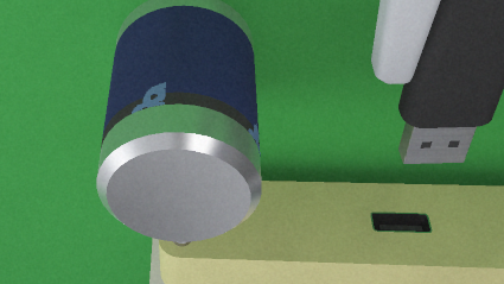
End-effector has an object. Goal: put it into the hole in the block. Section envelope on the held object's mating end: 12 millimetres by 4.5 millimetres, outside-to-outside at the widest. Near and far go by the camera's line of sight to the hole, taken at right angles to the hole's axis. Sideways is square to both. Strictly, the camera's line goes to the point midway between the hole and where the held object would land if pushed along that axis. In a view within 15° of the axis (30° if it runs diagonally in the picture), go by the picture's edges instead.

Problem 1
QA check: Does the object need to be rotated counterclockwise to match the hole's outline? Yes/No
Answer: No
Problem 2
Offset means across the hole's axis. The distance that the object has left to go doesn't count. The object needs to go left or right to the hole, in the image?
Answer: Left
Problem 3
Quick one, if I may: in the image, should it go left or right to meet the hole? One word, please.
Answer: left
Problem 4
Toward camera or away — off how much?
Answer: 4.5 mm toward the camera.
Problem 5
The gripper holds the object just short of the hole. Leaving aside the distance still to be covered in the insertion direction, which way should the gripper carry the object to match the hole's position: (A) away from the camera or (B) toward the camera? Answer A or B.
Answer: A
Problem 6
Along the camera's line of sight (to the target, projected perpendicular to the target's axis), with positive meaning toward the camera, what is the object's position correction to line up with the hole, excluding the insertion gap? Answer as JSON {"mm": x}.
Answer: {"mm": -4.5}
